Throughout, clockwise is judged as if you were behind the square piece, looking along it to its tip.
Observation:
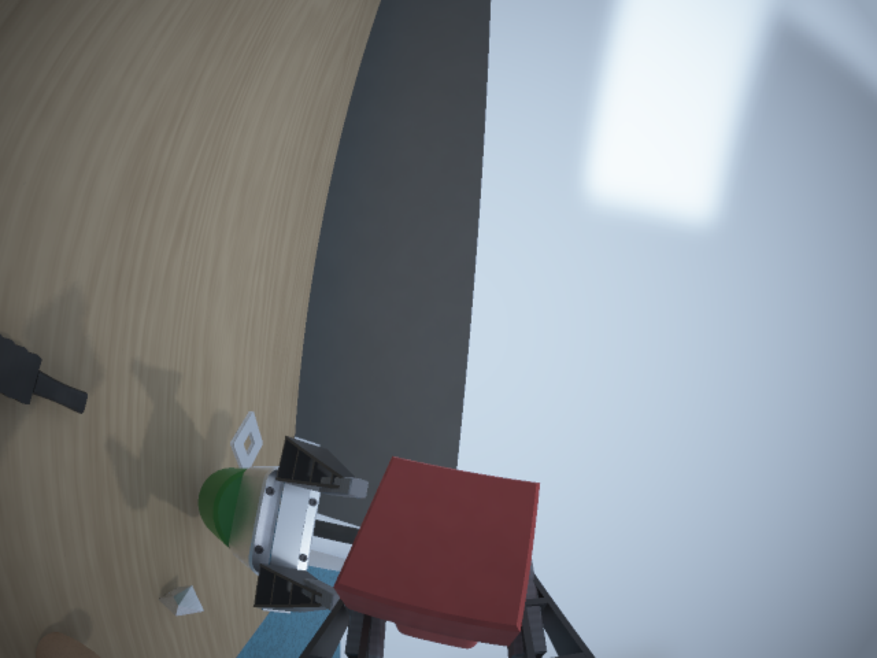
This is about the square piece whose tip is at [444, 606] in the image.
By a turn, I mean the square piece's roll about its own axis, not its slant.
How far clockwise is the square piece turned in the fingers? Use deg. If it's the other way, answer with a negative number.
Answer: 14

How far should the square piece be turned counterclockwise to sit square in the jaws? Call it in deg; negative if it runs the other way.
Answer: 14
